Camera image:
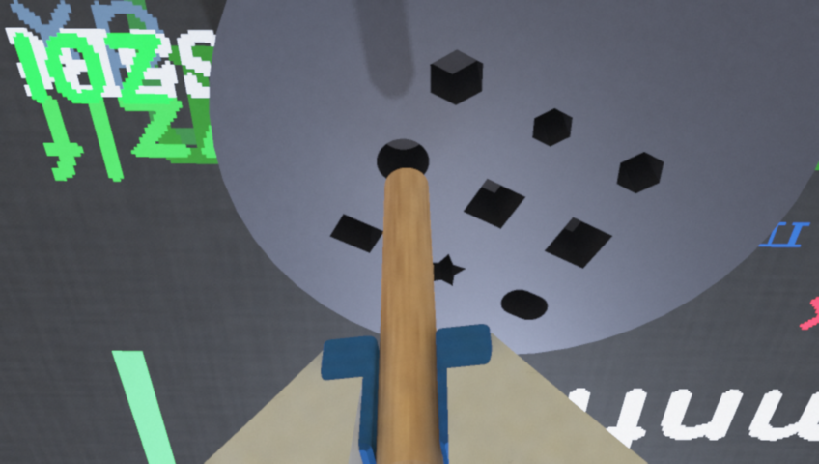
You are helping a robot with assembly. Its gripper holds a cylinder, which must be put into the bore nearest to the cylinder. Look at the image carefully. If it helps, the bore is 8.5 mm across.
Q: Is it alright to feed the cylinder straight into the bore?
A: Yes. It's lined up and straight, so slide it straight in.
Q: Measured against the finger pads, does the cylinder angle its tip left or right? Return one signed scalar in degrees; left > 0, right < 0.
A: 0
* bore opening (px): [402, 161]
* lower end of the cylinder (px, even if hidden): [406, 183]
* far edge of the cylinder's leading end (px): [406, 196]
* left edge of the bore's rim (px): [376, 161]
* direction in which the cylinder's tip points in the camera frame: [-0.01, -0.61, 0.79]
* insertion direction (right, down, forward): [0.00, -0.61, 0.79]
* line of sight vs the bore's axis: 32°
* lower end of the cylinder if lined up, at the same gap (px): [402, 185]
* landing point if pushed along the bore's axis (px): [406, 159]
